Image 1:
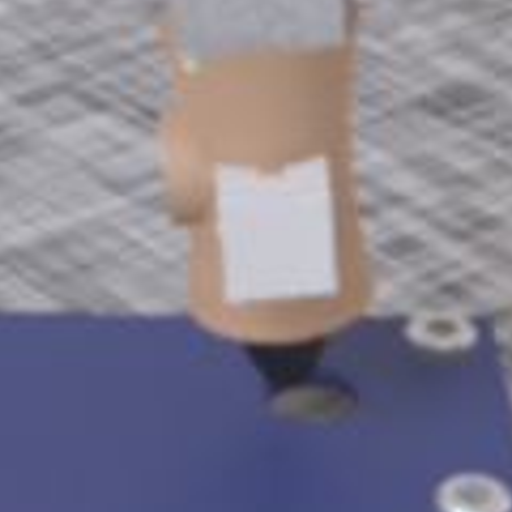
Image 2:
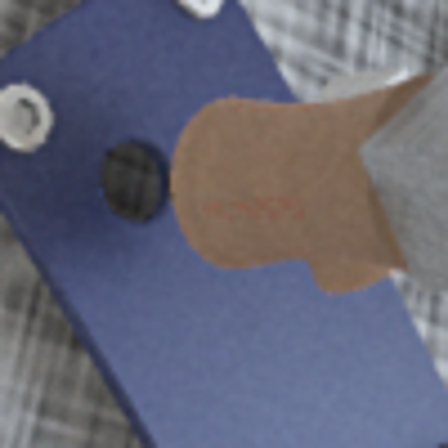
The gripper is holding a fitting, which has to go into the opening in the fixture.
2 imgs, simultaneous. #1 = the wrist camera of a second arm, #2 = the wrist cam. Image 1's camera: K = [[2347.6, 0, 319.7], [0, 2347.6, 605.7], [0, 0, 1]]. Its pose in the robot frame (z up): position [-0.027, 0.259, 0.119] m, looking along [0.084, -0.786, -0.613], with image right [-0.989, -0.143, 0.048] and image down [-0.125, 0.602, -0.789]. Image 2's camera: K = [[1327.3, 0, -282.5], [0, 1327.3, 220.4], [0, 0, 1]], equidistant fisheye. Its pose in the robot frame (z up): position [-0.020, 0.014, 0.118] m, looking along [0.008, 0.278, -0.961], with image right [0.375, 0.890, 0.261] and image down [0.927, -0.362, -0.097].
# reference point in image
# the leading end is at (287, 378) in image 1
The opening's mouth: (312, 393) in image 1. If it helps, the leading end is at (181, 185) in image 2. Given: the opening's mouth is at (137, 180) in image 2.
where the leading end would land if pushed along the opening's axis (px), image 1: (286, 407)
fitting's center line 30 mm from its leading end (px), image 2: (408, 177)
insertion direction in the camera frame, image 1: [-0.05, 0.79, 0.61]
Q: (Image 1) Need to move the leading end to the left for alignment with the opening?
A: no
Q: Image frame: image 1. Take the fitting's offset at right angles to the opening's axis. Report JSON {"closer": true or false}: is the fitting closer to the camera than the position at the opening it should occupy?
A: {"closer": true}
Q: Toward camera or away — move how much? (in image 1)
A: 2.4 mm away from the camera.
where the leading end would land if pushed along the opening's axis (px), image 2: (164, 189)
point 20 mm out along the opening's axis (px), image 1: (324, 186)
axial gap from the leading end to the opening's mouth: 2.9 mm
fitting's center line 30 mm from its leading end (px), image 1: (260, 50)
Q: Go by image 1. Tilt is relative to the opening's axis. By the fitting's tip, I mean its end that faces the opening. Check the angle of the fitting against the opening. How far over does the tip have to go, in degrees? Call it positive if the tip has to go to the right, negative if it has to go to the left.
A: -6°
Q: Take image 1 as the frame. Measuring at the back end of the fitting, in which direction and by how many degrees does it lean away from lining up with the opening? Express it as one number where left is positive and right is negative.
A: +6°
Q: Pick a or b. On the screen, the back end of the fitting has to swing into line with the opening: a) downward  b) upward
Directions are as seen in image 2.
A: b
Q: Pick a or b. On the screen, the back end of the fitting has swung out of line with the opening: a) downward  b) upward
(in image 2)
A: a
